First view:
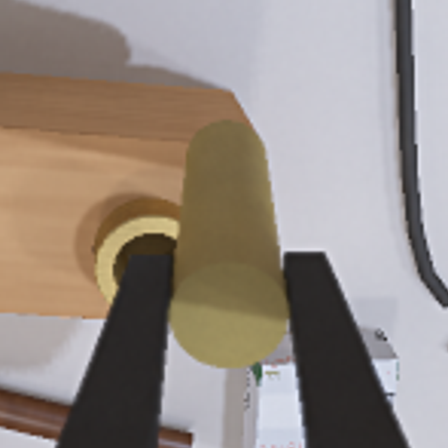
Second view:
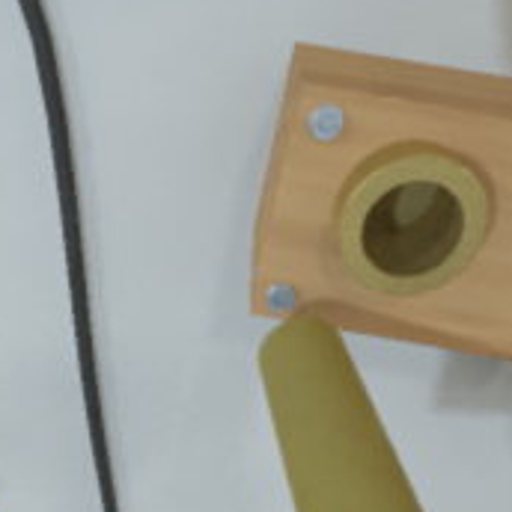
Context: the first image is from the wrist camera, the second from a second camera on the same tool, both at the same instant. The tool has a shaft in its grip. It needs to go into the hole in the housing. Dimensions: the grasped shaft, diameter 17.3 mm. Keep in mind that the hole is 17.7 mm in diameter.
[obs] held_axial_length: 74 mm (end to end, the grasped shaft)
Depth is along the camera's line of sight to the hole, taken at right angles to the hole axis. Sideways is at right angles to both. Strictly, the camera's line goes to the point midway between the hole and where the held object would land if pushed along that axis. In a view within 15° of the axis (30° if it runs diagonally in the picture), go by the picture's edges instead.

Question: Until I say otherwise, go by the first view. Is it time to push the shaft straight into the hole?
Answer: Not yet. Tilt the shaft's rear end 7° to the right, pivoting on its tip. Move the shaft 22 mm to the left and 21 mm further from the camera. Then guide it straight in.
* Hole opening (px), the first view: (152, 269)
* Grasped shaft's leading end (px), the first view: (226, 159)
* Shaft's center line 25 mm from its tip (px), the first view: (227, 199)
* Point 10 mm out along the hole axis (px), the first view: (156, 288)
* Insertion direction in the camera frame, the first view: [-0.14, -0.21, 0.97]
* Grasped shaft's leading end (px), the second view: (301, 356)
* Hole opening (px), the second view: (411, 230)
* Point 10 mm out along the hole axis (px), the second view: (420, 251)
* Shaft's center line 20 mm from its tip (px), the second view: (320, 409)
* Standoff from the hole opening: 2 mm
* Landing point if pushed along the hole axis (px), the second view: (300, 350)
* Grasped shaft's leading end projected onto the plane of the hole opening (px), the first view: (225, 156)
